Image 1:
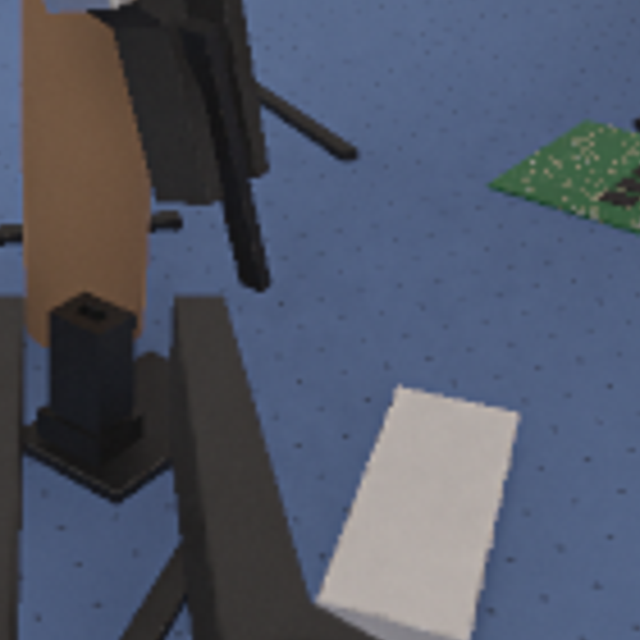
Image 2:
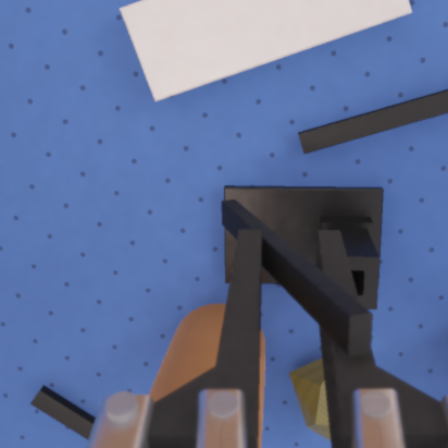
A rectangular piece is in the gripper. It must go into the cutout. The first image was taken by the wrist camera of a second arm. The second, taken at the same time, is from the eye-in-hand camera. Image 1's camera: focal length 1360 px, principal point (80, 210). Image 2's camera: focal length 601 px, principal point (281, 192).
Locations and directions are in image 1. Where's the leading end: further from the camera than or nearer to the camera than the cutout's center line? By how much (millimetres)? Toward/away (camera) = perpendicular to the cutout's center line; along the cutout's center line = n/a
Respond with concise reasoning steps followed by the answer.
Image 1: leading end at (255, 283), cutout at (92, 312)
Image 2: leading end at (228, 212), cutout at (355, 283)
Let g be the gap along the axis, d the offset away from image 1's camera, and s the offset to the right in image 1
s ≈ 39.3 mm
In image 1 it looks 7.7 mm out along the axis: 0.86 g + 0.5 d - 0.04 s = 7.7
In image 2 it looks -28.9 mm across the axis (right is positive): -0.94 d - 0.34 s = -28.9
Solving: g = 1.2 mm, d = 16.5 mm
Answer: further, 16.5 mm
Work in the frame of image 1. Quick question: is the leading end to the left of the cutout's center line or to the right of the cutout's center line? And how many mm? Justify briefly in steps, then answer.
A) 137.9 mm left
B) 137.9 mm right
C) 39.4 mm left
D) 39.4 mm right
Leading end at (255, 283), cutout at (92, 312)
Gap along the axis ≈ 0.9 mm
Pushed straight in, it lands at (255, 286)
Its miss has a component of 162.2 px to the right
Scale that way ≈ 4.12 px/mm
Offset = 162.2 / 4.12 = 39.4 mm
Answer: D
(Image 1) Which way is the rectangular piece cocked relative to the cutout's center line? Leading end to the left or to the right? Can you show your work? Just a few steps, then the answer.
Leading end at (255, 283)
50 mm back along its center line: (221, 129)
If it were straight, that would be at (269, 94)
The difference has a component of 49.1 px to the left
At about 4.43 px/mm, that's 49.1 / 4.43 = 11.1 mm
Its tail end leans asin(11.1 / 50) = 13° that way, so its leading end points to the right
Answer: right
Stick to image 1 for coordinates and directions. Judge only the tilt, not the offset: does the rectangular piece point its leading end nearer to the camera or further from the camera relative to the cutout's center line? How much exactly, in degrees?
further, 17°
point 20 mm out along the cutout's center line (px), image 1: (92, 238)
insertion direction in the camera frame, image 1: [-0.01, 0.90, 0.44]
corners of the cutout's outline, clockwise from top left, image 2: (347, 270), (364, 270), (363, 296), (346, 295)
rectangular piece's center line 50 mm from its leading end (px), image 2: (294, 273)
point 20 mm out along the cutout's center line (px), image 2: (364, 312)
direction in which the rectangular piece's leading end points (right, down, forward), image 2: [-0.35, -0.23, 0.91]
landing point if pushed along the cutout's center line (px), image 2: (229, 211)
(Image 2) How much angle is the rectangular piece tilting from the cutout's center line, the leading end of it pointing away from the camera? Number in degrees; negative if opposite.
-1
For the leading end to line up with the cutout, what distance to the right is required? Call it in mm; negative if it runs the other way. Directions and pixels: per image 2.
+35.9
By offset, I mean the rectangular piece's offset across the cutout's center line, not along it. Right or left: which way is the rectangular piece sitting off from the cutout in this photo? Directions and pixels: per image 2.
left
